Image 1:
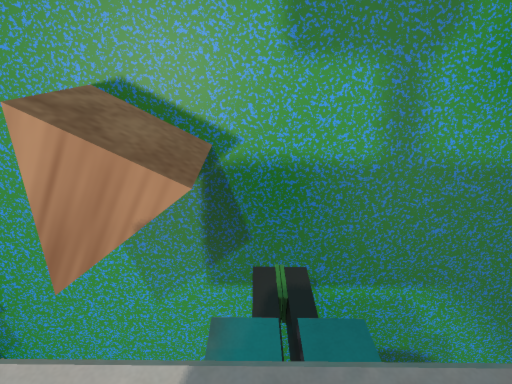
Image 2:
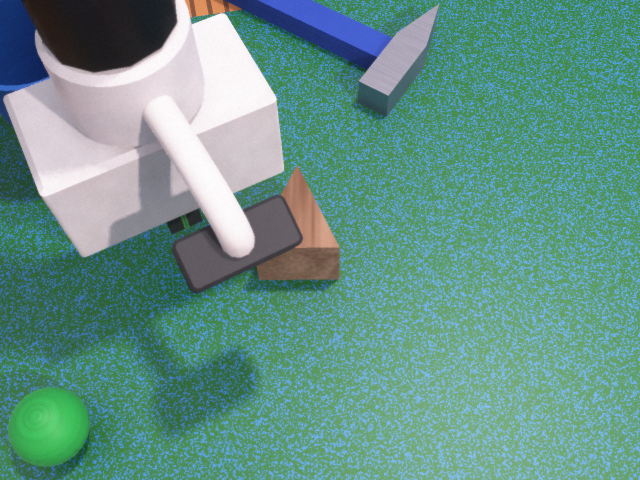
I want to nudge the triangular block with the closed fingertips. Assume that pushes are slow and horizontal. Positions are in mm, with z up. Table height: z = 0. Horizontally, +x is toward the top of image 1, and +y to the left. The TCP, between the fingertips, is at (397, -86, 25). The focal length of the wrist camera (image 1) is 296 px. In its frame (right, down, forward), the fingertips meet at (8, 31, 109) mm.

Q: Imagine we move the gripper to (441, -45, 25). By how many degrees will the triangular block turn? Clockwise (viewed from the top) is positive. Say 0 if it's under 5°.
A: -36

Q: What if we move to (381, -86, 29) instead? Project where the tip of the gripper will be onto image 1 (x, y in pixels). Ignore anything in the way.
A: (278, 315)

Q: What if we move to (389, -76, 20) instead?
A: (253, 281)
